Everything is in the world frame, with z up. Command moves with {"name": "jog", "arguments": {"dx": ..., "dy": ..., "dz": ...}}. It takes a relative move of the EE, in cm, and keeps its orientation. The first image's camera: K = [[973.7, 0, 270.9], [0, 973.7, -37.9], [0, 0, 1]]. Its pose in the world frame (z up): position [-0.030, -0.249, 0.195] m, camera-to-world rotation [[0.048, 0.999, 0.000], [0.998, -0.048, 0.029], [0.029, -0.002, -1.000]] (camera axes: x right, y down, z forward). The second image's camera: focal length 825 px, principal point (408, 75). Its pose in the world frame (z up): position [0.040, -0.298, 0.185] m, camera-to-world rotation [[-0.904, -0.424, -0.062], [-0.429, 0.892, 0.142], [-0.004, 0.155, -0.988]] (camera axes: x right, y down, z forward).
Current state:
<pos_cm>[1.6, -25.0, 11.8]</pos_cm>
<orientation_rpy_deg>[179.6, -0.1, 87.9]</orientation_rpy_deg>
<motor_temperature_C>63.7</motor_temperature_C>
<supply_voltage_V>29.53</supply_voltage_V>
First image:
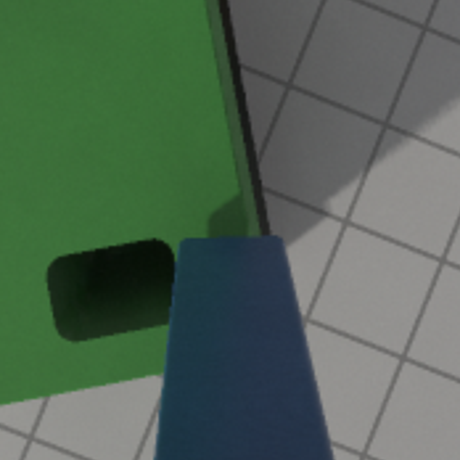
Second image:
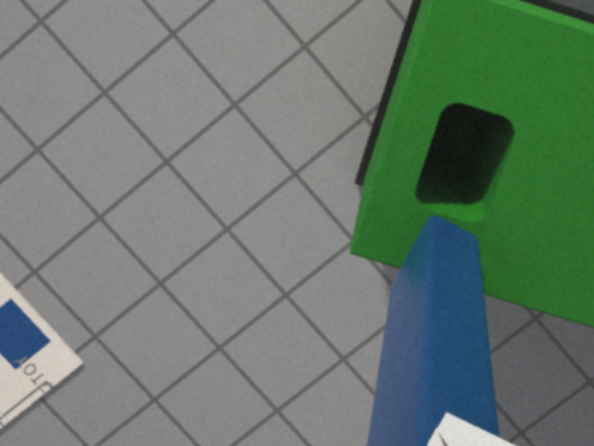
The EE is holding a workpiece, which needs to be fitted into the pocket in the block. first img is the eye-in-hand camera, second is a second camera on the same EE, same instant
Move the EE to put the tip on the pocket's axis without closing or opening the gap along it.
{"name": "jog", "arguments": {"dx": 0.3, "dy": -1.7, "dz": 0.0}}
